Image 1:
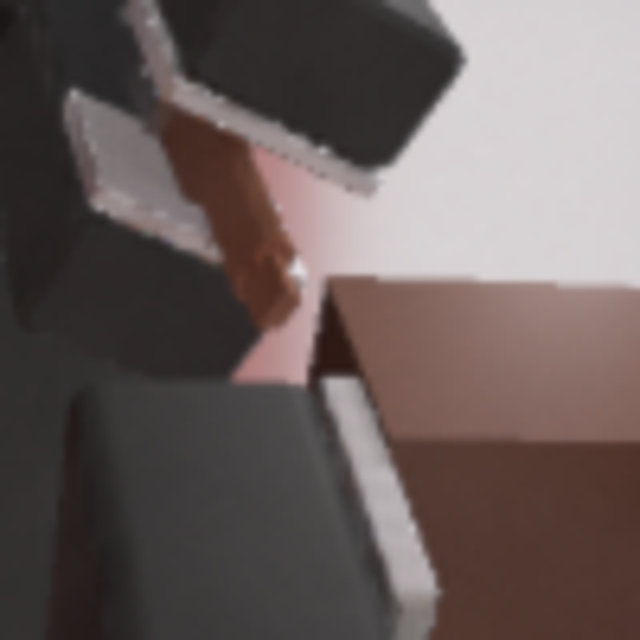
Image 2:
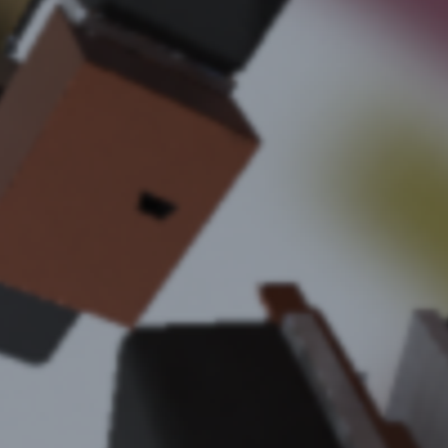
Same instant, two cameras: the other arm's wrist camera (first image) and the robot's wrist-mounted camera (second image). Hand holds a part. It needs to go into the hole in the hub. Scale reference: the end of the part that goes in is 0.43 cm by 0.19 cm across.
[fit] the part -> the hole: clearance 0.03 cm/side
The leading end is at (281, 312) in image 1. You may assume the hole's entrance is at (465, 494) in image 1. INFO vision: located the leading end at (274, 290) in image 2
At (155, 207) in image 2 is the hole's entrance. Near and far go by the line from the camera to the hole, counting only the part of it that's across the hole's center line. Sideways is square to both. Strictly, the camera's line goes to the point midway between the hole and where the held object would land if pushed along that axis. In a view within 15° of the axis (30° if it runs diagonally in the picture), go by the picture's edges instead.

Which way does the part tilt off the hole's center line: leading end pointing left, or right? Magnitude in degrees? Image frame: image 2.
Can't tell exactly from this view: probably between 22.0° left and 6.0° right. I'd look again from closer, or from another side.
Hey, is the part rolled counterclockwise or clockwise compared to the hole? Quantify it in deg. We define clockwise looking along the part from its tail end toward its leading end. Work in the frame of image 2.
Unclear from this view: somewhere between 2.0° clockwise and 30.0° counterclockwise. A closer look or another angle would help.
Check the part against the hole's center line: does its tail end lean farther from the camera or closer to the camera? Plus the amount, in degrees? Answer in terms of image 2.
Hard to tell from this view: somewhere between 13.0° closer and 20.0° farther. I'd look again from closer, or from another side.
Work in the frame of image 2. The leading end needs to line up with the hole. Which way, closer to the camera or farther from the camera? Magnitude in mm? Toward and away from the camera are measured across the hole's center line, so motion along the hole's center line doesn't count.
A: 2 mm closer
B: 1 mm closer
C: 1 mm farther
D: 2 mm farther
D
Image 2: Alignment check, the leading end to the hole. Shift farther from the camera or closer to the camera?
Farther
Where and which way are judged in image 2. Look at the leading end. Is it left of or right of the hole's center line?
Right
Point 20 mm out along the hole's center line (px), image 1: (394, 324)
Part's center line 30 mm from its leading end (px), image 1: (202, 124)
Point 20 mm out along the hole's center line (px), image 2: (202, 310)
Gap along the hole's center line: 25 mm
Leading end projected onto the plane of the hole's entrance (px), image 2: (205, 163)
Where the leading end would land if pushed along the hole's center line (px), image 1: (352, 520)
